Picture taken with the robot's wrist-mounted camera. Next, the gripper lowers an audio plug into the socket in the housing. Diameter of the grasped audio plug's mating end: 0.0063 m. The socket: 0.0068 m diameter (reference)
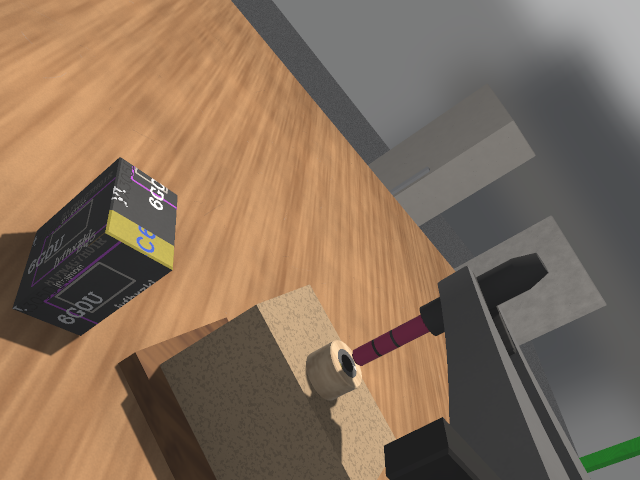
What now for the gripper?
It's lined up and straight, so guide it straight in.
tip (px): (355, 358)
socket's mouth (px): (347, 363)
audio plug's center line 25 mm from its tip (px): (415, 327)
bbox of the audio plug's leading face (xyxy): [352, 353, 359, 364]
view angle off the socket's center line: 64 degrees
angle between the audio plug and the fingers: 87 degrees
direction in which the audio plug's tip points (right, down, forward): [-0.78, 0.50, 0.38]
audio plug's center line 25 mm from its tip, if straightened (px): (415, 327)
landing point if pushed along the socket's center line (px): (347, 363)
